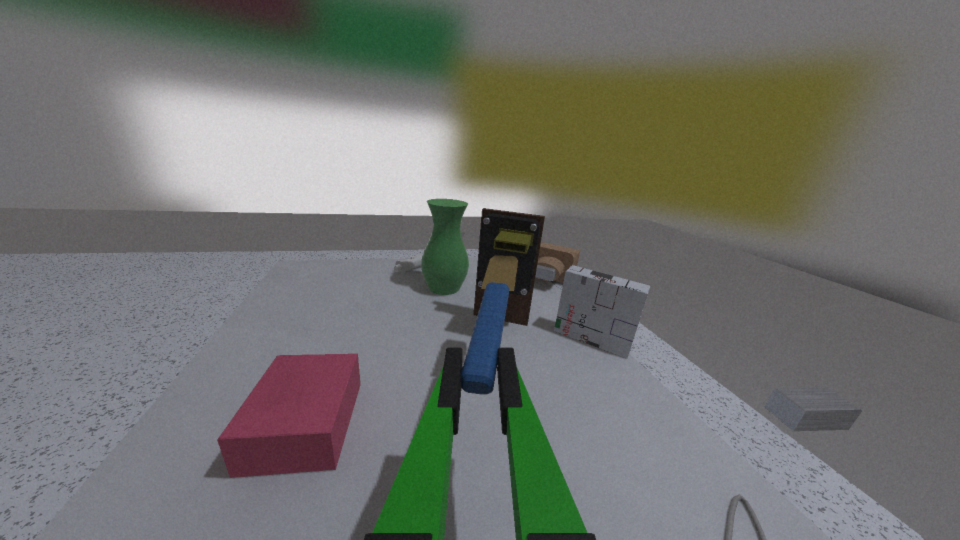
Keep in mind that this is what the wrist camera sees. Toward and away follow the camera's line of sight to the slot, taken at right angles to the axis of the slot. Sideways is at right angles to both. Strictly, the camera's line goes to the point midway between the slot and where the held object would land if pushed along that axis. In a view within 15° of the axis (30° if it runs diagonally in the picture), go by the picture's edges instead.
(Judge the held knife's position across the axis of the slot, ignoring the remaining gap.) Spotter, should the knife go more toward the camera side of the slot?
Yes
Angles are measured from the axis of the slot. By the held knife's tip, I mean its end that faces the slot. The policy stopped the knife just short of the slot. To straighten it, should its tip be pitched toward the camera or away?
Its tip should be pitched away from the camera.
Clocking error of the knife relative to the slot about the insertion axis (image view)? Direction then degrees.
CCW 5 deg
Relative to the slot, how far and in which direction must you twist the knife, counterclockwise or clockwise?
Twist it 5° clockwise.
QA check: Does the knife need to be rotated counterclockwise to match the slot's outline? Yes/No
No
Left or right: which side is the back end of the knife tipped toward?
Right
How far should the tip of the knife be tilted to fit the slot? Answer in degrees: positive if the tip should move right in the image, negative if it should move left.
+8°
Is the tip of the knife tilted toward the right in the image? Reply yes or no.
no
